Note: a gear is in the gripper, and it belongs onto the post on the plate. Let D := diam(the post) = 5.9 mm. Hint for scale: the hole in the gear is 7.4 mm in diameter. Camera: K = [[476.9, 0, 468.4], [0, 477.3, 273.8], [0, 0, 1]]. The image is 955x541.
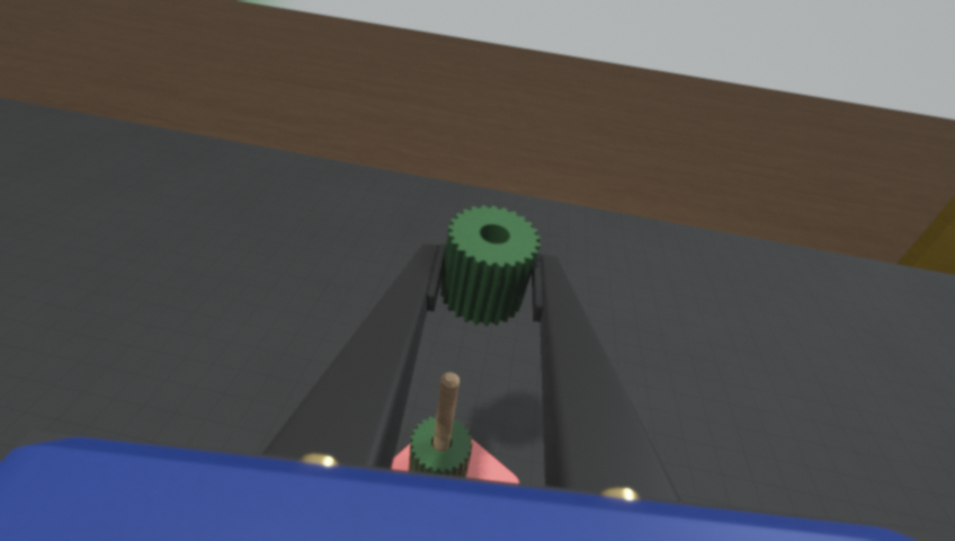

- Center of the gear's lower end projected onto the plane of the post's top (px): (467, 372)
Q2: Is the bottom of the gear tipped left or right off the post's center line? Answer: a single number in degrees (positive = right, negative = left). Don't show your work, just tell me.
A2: -2
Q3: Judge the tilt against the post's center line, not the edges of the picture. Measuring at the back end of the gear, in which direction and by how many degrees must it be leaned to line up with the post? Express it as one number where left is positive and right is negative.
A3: +2°
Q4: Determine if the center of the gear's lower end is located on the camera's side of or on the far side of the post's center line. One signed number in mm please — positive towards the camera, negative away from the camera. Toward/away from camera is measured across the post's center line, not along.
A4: -2.9
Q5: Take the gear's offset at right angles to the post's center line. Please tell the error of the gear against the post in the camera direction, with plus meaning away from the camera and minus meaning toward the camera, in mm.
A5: +2.9 mm
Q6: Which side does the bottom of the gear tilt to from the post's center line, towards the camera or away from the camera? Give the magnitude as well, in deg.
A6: Away, 6°
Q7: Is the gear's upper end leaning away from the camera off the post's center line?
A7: No
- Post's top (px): (450, 377)
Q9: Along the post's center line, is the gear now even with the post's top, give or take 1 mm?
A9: No
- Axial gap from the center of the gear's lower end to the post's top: 32.7 mm
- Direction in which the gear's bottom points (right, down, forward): [-0.13, 0.71, 0.70]
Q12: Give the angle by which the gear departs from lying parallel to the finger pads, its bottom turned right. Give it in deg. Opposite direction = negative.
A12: -5
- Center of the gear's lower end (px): (481, 293)
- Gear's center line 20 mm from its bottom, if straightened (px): (492, 232)
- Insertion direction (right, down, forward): [-0.11, 0.77, 0.62]
